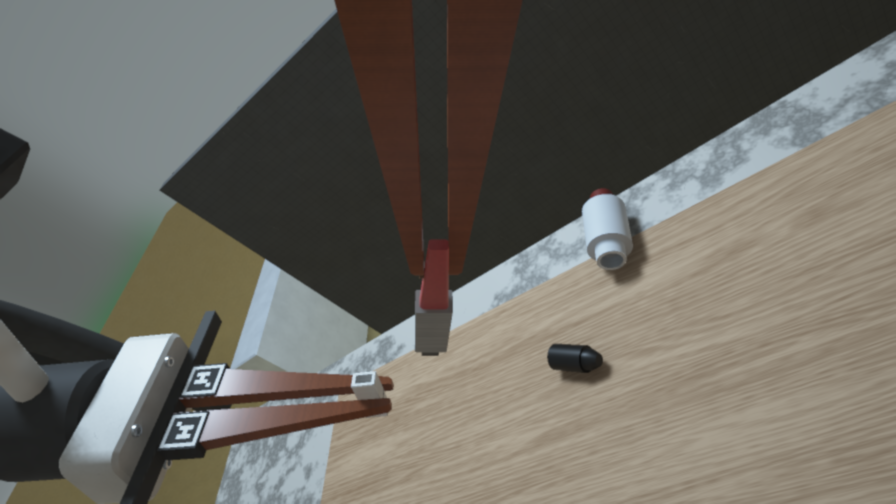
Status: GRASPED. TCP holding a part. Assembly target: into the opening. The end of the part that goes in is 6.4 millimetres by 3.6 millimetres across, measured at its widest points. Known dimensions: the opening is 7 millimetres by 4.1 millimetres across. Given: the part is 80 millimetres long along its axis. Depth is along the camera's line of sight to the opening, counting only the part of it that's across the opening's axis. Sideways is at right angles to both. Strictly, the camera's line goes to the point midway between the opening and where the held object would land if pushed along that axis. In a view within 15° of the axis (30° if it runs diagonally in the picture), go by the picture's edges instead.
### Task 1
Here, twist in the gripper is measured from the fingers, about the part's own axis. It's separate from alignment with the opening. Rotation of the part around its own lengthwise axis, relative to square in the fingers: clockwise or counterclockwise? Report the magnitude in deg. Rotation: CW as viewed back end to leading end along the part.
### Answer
0°
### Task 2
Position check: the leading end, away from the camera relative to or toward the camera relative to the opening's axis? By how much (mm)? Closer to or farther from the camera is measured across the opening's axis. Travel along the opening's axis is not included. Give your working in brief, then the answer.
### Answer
Leading end at (429, 353), opening at (363, 378)
Gap along the axis ≈ 16.4 mm
Pushed straight in, it lands at (437, 378)
Its miss has a component of 28.2 px toward the camera
Scale that way ≈ 1.97 px/mm
Offset = 28.2 / 1.97 = 14.3 mm
Answer: toward, 14.3 mm
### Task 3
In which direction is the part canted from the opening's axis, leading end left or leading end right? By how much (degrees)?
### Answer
left, 5°
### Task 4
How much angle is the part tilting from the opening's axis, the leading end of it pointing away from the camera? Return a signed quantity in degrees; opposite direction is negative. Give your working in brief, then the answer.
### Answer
Leading end at (429, 353)
50 mm back along its center line: (434, 296)
If it were straight, that would be at (400, 256)
The difference has a component of 40.5 px toward the camera
At about 2.19 px/mm, that's 40.5 / 2.19 = 18.5 mm
Its back end leans asin(18.5 / 50) = 22° that way, so its leading end points away from the camera
Answer: 22
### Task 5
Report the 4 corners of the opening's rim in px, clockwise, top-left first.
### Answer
(356, 375), (372, 373), (371, 382), (354, 383)
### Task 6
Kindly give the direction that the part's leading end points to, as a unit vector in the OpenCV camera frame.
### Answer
[-0.06, 0.50, 0.86]
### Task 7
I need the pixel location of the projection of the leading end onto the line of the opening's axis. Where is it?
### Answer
(352, 353)
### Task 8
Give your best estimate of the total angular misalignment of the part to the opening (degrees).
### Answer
22°
